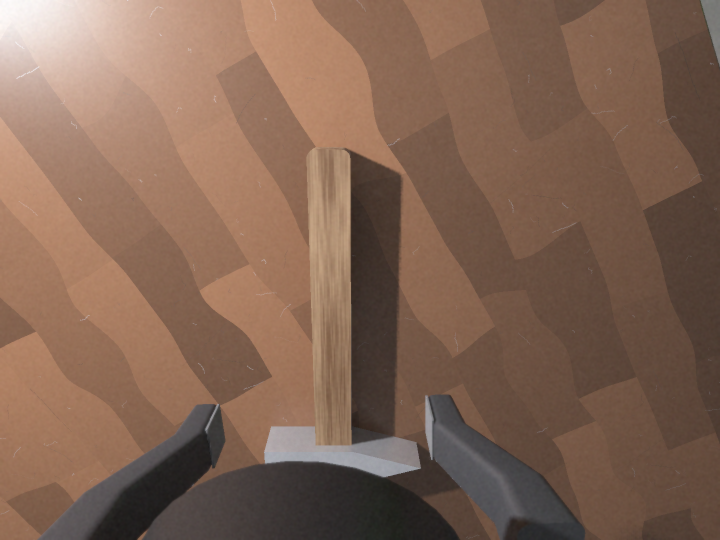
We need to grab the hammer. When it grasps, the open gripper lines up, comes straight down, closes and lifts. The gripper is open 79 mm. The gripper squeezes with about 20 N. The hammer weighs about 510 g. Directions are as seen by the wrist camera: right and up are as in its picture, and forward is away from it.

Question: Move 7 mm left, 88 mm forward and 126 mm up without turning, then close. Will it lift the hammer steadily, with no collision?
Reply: No.

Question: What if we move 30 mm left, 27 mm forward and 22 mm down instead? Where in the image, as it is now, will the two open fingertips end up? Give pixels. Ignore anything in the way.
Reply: (173, 452) and (349, 445)

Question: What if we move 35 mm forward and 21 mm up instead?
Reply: (244, 352) and (415, 345)
